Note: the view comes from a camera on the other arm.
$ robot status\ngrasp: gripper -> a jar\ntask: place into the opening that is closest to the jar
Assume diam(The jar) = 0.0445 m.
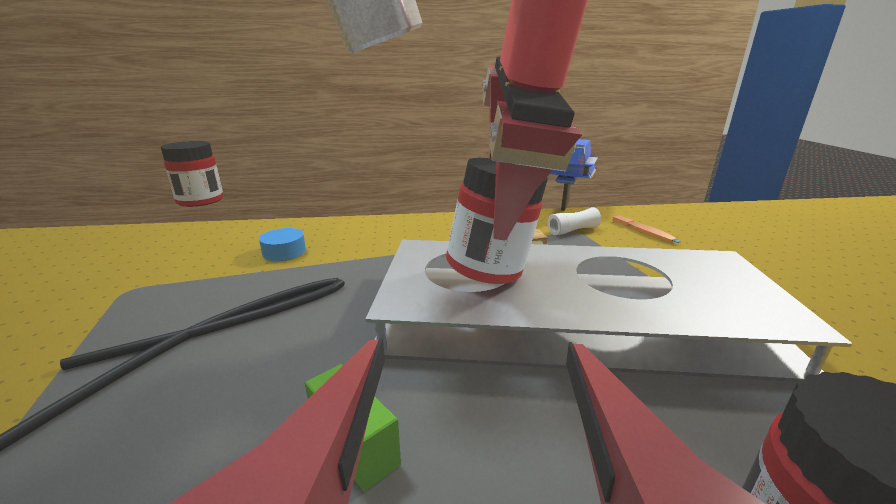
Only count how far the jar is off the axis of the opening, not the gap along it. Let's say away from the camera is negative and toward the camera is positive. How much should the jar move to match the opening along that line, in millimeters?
-3.9 mm
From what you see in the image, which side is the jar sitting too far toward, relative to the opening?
The right
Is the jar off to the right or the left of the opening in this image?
The right
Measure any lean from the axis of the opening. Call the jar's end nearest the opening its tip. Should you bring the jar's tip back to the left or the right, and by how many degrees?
The right, 11°
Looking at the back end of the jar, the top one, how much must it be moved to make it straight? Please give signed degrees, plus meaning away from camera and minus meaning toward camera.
-2°
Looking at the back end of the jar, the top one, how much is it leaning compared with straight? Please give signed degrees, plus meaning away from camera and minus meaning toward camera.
+2°
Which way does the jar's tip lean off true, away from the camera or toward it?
Toward
